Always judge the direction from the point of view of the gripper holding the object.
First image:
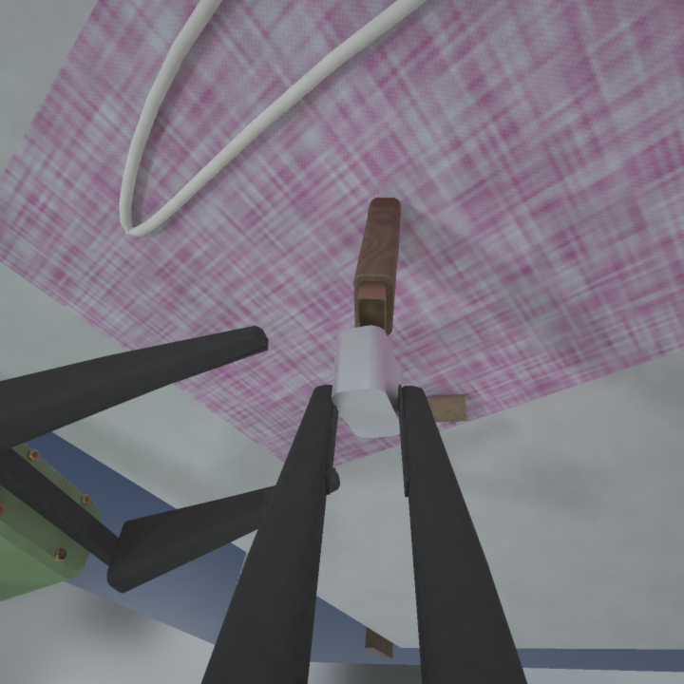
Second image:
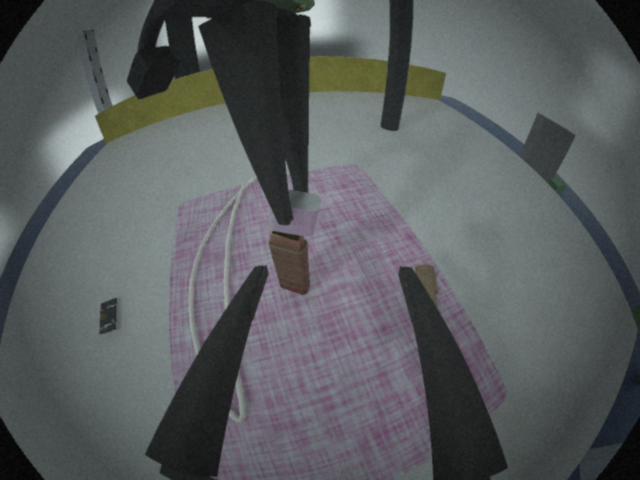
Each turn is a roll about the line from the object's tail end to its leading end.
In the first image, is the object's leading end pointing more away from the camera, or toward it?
Away

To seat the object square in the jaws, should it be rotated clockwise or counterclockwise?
Clockwise
